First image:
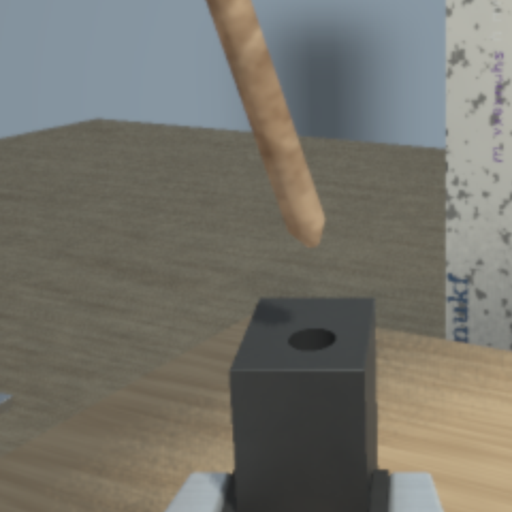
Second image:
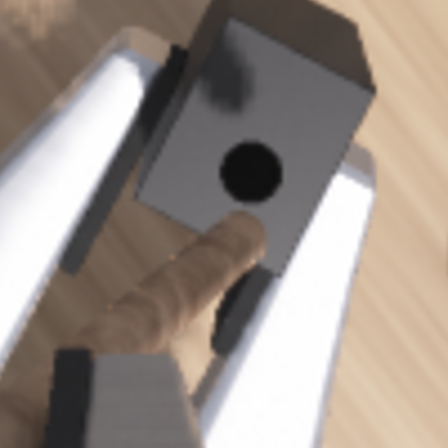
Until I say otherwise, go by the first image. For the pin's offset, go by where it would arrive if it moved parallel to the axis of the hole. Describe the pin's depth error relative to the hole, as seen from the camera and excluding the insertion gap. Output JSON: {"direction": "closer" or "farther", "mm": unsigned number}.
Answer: {"direction": "closer", "mm": 1.5}
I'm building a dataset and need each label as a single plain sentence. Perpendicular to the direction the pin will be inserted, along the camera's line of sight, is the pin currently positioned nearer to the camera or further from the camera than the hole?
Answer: It is positioned nearer to the camera.
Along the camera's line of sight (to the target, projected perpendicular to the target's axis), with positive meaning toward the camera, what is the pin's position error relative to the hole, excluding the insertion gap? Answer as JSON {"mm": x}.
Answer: {"mm": 1.5}
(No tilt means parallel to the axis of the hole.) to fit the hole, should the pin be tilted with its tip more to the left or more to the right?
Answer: left
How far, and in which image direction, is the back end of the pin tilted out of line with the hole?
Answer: 15.6° to the left
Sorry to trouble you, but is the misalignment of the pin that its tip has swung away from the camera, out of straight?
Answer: Yes
